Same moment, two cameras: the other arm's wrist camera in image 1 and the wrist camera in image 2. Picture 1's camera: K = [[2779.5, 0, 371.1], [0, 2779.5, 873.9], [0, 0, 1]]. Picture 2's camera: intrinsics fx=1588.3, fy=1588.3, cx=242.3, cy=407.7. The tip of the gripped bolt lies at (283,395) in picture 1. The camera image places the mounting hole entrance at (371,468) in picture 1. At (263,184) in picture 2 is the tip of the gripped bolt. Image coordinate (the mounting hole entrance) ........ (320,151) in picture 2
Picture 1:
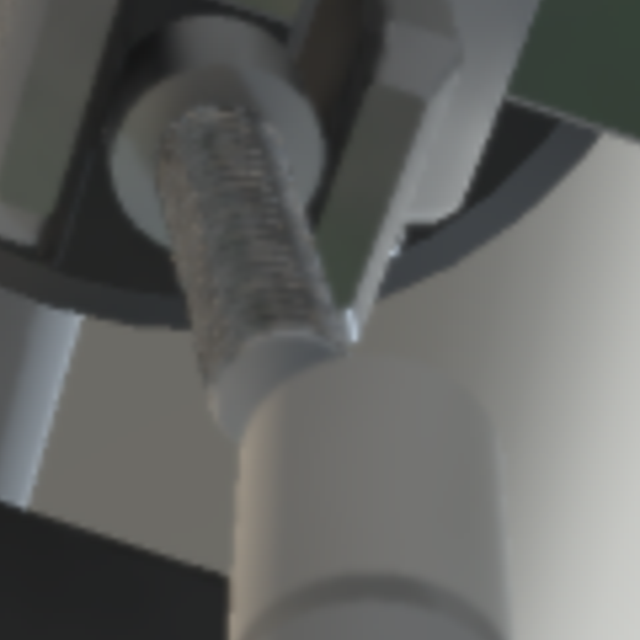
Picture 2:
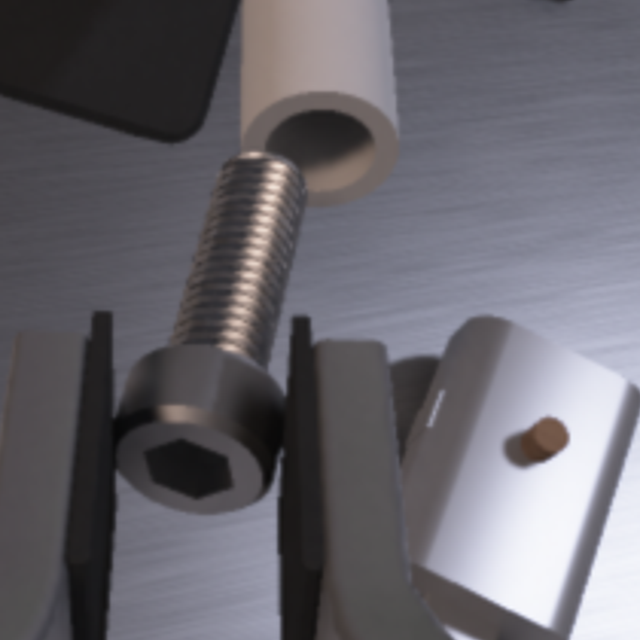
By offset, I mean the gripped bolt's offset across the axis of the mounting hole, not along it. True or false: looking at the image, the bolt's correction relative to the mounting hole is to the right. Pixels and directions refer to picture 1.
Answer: True

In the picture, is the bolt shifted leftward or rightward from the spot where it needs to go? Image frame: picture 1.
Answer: It's shifted leftward.

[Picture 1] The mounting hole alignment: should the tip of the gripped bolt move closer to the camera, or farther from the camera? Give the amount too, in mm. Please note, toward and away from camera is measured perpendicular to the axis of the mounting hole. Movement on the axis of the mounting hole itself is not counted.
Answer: 1.2 mm farther

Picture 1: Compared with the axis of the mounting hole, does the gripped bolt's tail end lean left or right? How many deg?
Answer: 10.4 degrees left

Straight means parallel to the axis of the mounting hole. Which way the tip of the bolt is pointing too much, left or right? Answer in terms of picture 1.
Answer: It points too much to the right.
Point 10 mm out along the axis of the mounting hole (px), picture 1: (371,331)
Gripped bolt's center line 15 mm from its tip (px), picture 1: (228,198)
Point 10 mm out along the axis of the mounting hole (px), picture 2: (324,266)
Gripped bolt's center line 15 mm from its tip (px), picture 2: (217,358)
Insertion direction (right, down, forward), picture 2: [0.00, -0.80, 0.61]
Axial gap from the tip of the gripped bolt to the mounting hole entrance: 3.1 mm
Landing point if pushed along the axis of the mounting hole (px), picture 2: (262,150)
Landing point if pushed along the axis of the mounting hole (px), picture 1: (281,439)
